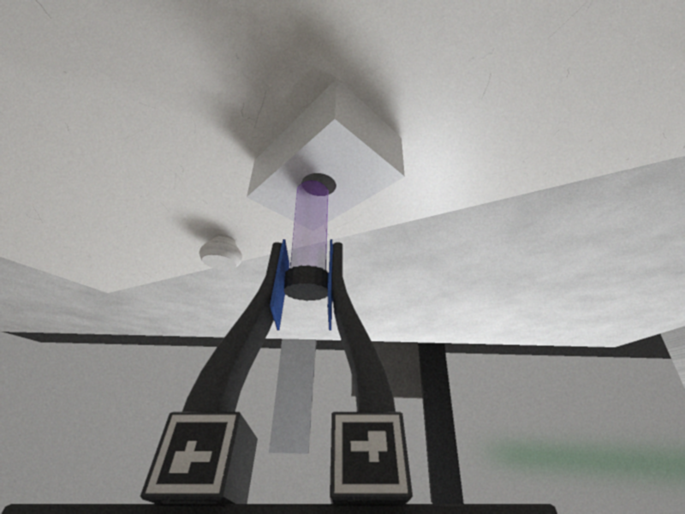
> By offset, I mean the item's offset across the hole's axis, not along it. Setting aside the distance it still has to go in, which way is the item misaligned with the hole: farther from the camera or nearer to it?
Farther
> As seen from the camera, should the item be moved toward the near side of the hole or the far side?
near
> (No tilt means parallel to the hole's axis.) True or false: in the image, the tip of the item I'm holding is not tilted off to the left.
False
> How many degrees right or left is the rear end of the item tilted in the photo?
1.7° right.
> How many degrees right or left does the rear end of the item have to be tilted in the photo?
1.7° left.
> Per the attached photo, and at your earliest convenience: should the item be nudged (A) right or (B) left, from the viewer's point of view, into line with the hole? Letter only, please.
A
